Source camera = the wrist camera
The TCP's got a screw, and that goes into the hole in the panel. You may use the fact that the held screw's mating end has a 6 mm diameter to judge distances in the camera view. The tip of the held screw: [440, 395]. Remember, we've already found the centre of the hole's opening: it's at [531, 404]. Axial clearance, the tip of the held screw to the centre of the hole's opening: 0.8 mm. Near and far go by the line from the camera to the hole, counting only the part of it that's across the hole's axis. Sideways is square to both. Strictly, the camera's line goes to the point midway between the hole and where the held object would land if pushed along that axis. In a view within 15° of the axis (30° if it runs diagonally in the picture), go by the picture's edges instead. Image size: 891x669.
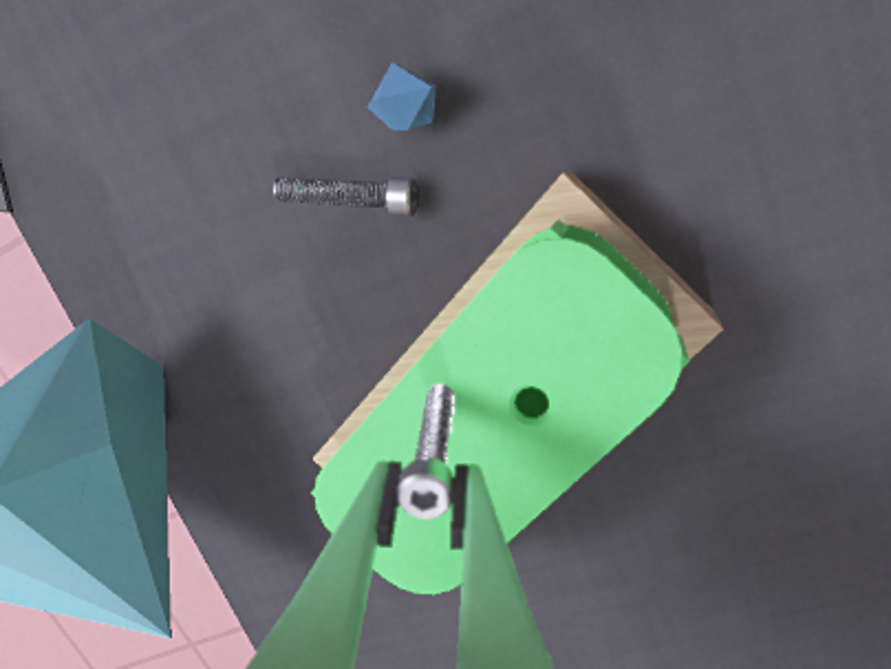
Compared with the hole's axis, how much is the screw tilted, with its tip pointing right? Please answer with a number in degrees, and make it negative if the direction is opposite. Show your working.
Tip at [440, 395]
30 mm back along its center line: [427, 481]
If it were straight, that would be at [397, 455]
The difference has a component of 37.5 px right
At about 5.85 px/mm, that's 37.5 / 5.85 = 6.4 mm
Its rear end leans asin(6.4 / 30) = 12° that way, so its tip points left
Answer: -12
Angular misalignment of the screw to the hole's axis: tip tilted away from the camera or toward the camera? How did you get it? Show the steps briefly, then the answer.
Tip at [440, 395]
30 mm back along its center line: [427, 481]
If it were straight, that would be at [397, 455]
The difference has a component of 11.5 px away from the camera
At about 5.07 px/mm, that's 11.5 / 5.07 = 2.3 mm
Its rear end leans asin(2.3 / 30) = 4° that way, so its tip points toward the camera
Answer: toward
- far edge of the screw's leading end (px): [435, 406]
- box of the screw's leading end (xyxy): [426, 383, 454, 407]
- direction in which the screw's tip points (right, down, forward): [0.00, -0.51, 0.86]
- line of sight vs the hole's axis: 22 deg
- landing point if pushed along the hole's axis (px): [441, 394]
